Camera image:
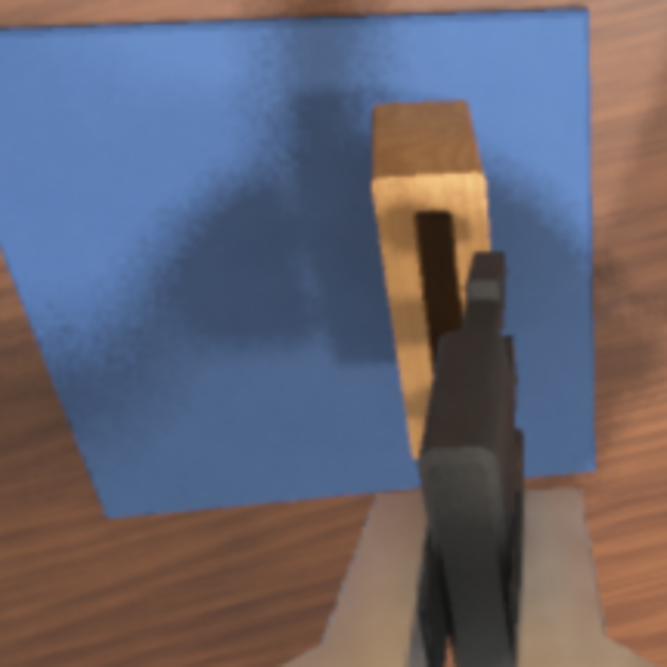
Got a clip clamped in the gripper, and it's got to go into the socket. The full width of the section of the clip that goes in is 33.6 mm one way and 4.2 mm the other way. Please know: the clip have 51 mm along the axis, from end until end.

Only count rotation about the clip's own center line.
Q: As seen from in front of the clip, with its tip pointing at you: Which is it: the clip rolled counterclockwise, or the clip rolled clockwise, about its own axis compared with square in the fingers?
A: Clockwise
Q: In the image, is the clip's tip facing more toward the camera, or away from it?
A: Away
